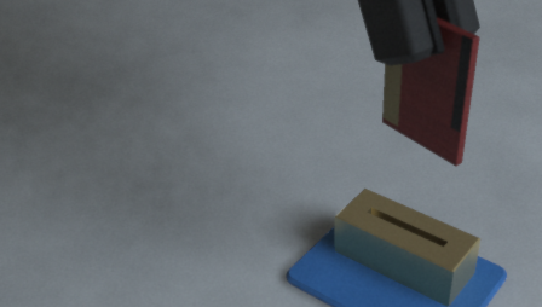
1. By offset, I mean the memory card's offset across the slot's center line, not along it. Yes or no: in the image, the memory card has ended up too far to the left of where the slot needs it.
No
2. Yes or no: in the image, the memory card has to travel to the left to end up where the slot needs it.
Yes
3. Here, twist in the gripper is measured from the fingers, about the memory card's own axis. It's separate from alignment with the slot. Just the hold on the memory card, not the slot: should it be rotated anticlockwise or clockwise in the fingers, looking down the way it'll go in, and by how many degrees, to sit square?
Clockwise, 4.4°
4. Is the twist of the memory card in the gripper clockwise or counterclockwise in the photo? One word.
counterclockwise
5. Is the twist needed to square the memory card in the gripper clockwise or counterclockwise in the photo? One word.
clockwise
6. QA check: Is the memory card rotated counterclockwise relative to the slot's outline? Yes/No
No
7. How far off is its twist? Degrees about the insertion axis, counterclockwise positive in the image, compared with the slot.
-13.0
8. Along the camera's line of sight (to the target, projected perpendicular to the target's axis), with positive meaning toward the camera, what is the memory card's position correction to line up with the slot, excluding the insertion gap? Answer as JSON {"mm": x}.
{"mm": -4.7}
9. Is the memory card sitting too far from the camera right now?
No
